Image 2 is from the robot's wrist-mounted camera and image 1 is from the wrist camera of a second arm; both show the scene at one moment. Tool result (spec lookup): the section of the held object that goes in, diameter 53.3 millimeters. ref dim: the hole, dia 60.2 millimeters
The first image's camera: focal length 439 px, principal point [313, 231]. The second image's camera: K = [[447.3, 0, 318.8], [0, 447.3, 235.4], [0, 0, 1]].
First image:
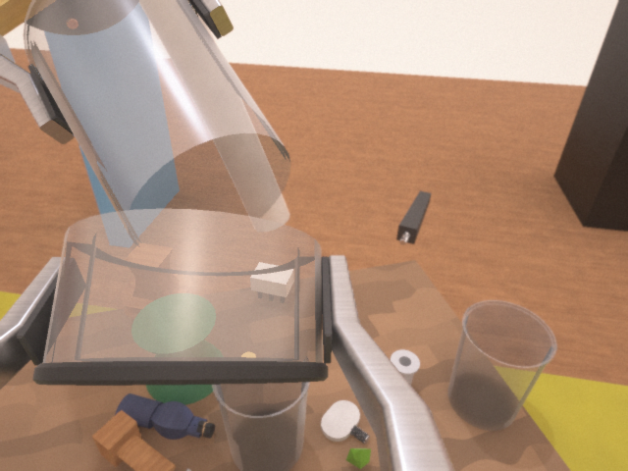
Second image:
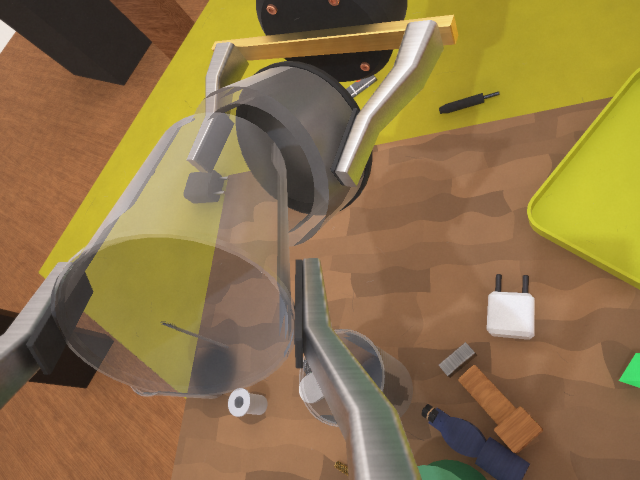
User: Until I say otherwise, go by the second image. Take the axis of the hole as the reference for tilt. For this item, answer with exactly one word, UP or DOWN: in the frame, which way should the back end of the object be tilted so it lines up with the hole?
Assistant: UP
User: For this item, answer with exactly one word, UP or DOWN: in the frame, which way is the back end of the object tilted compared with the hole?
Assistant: DOWN
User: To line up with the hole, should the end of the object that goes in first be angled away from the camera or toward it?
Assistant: toward
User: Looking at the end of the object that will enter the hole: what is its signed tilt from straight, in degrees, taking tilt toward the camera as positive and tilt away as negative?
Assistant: -26°
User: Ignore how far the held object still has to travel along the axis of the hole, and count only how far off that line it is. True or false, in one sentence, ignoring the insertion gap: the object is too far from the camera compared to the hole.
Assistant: True, it is too far from the camera.
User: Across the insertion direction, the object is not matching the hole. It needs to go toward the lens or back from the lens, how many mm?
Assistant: Toward the lens, 1.7 mm.
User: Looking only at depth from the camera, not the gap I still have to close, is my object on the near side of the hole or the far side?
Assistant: It's on the far side.
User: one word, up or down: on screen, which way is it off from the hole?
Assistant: up
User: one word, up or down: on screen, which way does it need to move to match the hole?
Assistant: down
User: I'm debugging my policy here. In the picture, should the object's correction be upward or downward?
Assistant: Downward
